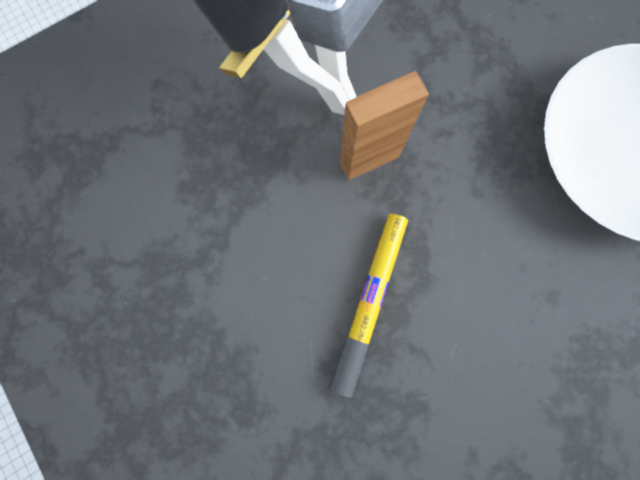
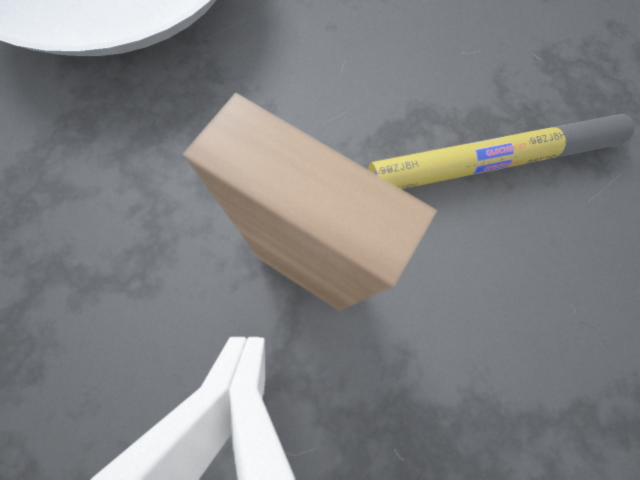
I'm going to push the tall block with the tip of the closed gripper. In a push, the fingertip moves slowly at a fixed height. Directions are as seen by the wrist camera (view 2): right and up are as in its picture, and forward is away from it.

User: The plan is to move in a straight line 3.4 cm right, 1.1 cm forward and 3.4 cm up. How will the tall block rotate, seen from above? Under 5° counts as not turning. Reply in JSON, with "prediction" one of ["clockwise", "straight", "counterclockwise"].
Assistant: {"prediction": "counterclockwise"}

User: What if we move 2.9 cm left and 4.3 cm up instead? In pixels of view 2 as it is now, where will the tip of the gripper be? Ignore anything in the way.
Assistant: [177, 255]

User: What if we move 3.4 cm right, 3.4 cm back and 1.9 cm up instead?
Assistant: [330, 339]

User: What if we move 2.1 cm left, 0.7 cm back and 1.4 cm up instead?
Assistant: [190, 330]

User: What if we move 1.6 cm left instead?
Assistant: [209, 358]
